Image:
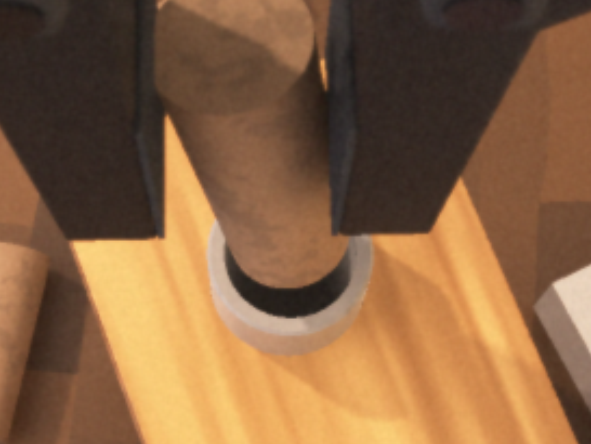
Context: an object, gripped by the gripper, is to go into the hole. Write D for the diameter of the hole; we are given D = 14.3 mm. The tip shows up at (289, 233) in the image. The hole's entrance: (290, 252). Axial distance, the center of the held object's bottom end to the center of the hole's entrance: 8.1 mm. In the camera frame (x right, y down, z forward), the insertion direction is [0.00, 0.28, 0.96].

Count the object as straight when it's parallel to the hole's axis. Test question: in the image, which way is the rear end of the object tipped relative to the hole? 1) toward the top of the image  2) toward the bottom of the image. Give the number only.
1

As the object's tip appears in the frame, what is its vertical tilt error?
Tip tilted down

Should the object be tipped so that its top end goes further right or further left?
right

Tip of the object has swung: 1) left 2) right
2

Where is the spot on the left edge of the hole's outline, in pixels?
(223, 252)

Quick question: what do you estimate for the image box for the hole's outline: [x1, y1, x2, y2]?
[224, 189, 356, 318]

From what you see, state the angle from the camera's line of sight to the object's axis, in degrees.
27°

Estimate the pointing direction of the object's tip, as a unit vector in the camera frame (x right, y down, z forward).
[0.15, 0.46, 0.87]

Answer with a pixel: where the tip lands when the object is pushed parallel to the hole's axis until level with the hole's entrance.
(288, 251)
